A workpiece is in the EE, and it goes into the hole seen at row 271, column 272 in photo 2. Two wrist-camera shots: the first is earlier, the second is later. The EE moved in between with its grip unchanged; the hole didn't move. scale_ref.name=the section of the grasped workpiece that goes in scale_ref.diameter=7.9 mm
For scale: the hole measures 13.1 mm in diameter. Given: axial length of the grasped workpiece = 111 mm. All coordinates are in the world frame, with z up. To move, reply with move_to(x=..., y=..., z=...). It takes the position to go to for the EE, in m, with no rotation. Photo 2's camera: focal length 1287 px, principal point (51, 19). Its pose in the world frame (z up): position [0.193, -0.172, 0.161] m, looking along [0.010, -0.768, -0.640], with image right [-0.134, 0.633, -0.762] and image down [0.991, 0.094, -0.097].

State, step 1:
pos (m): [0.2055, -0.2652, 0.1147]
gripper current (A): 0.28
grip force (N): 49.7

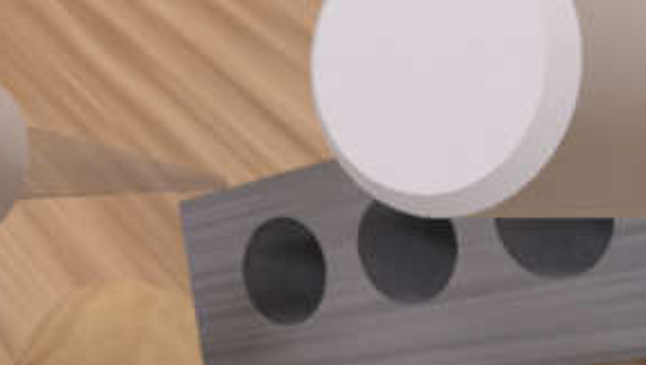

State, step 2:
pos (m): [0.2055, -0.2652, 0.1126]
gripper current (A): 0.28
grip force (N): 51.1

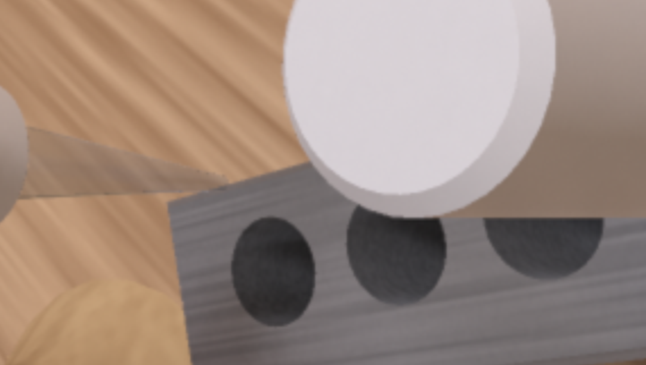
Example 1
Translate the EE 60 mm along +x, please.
move_to(x=0.2655, y=-0.2652, z=0.1126)

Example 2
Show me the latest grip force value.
51.1 N
